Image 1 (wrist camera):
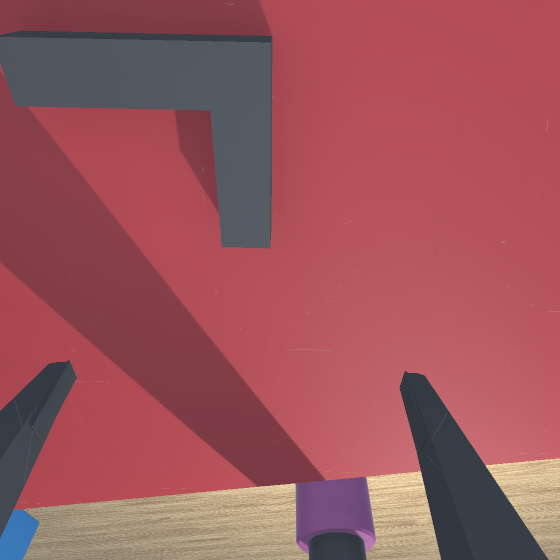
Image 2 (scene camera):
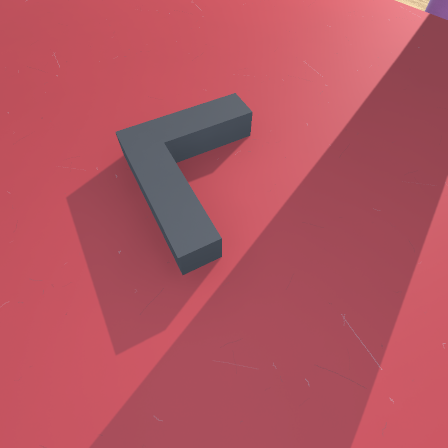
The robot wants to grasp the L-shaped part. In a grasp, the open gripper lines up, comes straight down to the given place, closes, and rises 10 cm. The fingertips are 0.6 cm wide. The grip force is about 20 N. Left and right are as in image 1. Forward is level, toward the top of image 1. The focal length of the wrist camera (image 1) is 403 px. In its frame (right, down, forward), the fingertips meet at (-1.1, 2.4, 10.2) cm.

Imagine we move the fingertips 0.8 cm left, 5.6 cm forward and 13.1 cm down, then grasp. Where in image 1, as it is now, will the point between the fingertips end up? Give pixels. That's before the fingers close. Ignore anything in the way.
(241, 46)

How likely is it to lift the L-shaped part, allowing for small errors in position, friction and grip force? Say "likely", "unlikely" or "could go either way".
unlikely
